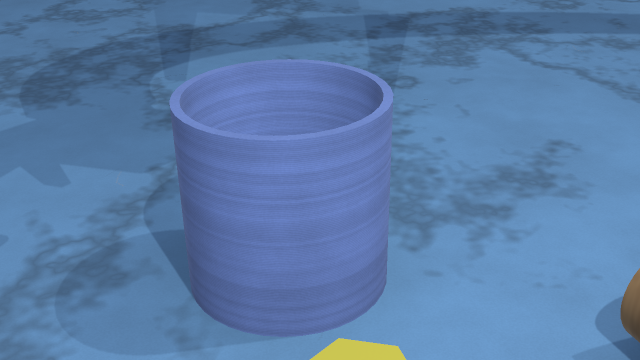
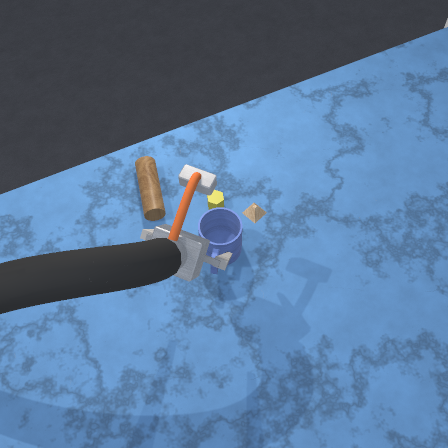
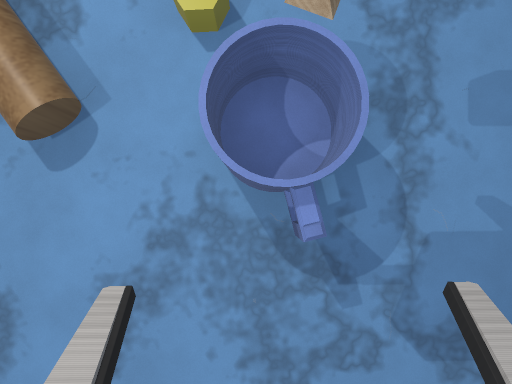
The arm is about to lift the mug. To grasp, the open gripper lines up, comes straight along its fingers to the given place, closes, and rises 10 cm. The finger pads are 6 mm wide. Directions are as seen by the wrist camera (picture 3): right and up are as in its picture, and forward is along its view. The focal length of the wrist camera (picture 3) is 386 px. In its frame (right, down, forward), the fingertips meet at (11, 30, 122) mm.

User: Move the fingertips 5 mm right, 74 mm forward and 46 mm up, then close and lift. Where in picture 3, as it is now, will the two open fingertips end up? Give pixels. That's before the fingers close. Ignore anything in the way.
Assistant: (190, 162) and (383, 160)

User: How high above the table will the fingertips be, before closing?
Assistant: 61 mm

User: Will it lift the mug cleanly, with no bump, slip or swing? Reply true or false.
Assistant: true

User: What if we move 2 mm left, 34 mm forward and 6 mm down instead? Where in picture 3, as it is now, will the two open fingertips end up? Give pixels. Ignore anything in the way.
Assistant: (155, 284) and (398, 281)

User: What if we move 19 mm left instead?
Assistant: (73, 290) and (382, 286)
